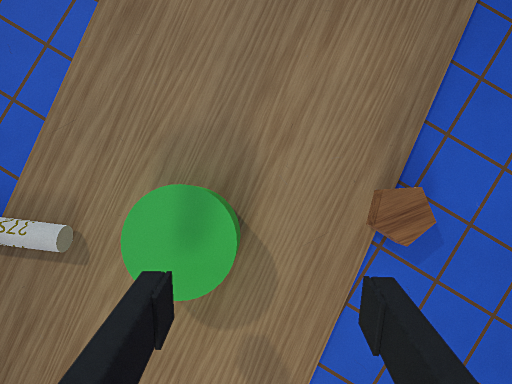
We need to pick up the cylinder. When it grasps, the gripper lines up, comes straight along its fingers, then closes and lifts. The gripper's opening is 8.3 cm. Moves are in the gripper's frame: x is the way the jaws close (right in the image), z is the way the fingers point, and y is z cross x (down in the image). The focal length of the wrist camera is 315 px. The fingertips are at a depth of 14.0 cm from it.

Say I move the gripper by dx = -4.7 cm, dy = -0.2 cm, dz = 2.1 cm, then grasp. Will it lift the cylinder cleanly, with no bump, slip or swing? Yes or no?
No
